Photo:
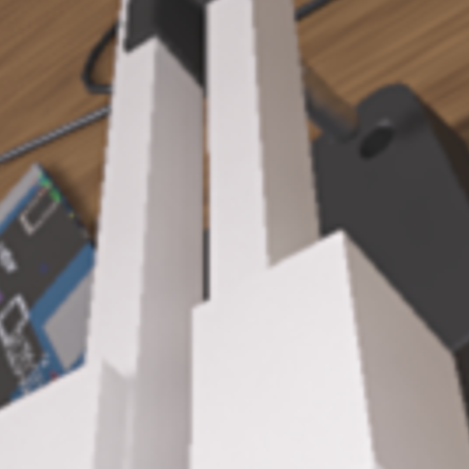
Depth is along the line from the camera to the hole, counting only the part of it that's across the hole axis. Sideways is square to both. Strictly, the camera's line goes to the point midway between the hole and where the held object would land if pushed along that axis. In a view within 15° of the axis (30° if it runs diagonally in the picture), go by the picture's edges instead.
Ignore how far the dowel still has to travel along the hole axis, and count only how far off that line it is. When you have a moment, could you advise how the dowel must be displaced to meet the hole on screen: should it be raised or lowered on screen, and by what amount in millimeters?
Raised, 2 mm
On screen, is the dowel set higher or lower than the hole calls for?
lower
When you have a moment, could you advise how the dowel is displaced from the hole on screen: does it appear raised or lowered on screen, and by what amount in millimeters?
Lowered, 2 mm
